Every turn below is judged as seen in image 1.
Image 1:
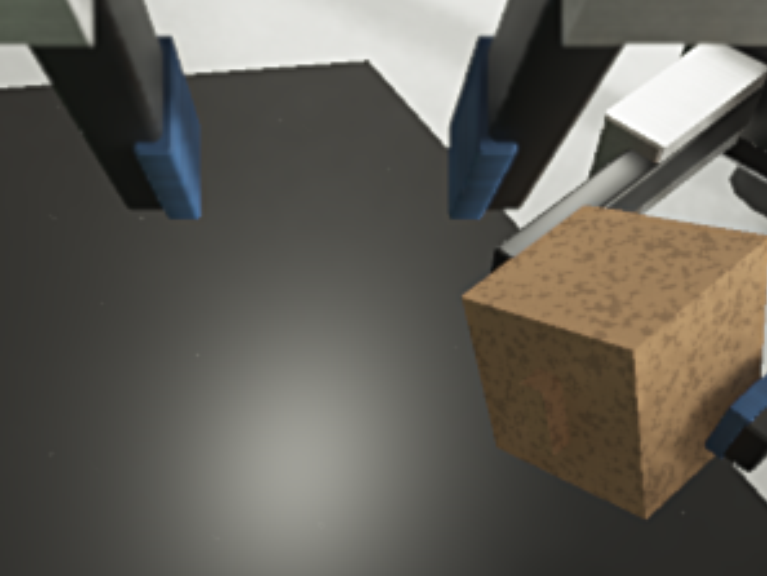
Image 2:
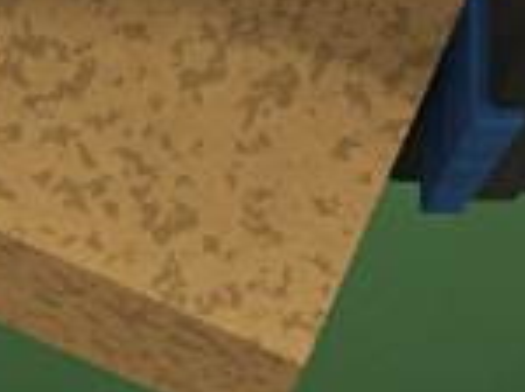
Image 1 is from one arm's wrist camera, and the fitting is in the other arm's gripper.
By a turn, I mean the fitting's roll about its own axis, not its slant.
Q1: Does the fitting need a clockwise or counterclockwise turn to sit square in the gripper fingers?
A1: clockwise

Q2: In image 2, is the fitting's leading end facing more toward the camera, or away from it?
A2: away
